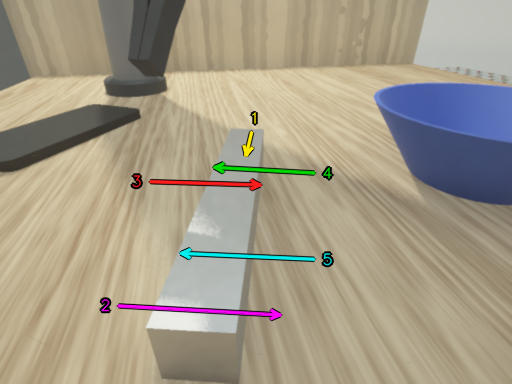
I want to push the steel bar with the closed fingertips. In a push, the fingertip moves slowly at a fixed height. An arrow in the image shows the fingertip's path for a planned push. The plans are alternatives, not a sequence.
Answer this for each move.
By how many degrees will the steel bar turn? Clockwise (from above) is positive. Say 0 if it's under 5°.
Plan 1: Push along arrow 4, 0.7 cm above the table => -22
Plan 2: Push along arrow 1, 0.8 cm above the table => 0
